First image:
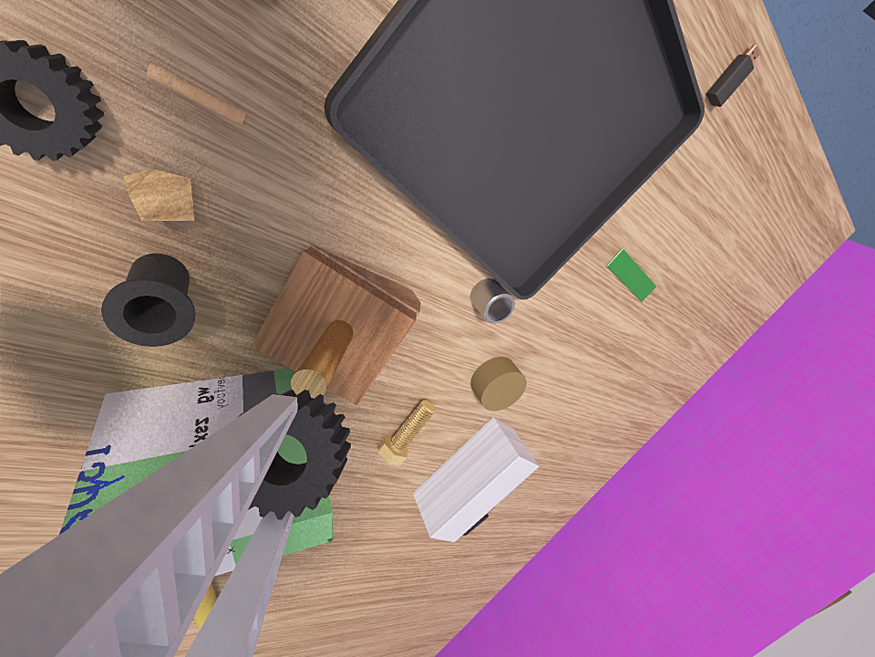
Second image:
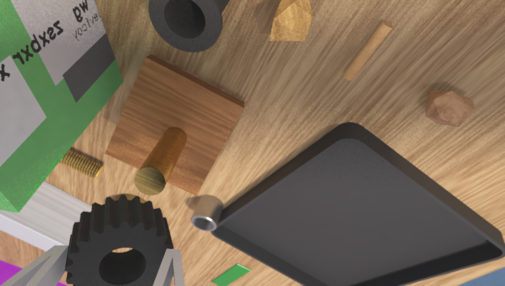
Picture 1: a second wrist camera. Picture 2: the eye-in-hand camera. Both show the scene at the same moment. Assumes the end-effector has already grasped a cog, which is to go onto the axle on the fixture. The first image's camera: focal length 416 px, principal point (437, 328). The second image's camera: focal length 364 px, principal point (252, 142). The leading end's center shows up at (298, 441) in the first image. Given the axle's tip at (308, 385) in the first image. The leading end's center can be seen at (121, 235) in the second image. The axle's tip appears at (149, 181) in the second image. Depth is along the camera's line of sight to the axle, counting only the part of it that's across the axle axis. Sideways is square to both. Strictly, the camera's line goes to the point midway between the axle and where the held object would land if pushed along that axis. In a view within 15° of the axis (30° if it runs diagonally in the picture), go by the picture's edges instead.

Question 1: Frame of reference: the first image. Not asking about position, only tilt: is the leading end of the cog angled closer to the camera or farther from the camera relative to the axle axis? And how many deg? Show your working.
Leading end at (298, 441)
10 mm back along its center line: (288, 452)
If it were straight, that would be at (287, 463)
The difference has a component of 9.2 px closer to the camera
At about 2.9 px/mm, that's 9.2 / 2.9 = 3.2 mm
Its rear end leans asin(3.2 / 10) = 19° that way, so its leading end points farther from the camera
Answer: farther, 19°

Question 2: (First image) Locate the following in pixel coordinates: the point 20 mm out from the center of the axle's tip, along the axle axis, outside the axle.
(290, 415)

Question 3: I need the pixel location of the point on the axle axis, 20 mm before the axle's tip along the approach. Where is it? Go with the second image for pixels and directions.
(135, 206)

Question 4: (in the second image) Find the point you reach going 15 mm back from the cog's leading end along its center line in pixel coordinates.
(122, 263)

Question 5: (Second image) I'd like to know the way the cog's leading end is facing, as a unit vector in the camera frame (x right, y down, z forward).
[-0.34, -0.35, 0.87]

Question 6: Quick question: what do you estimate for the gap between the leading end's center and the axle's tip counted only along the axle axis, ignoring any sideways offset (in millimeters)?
29.9 mm

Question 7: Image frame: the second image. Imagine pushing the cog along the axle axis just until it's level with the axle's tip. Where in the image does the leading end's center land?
(145, 193)

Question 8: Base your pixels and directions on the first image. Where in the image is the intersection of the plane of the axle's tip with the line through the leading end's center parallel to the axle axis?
(323, 392)

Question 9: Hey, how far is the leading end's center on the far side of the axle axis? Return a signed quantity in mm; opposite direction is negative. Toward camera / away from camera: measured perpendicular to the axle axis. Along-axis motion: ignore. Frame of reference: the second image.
6.0
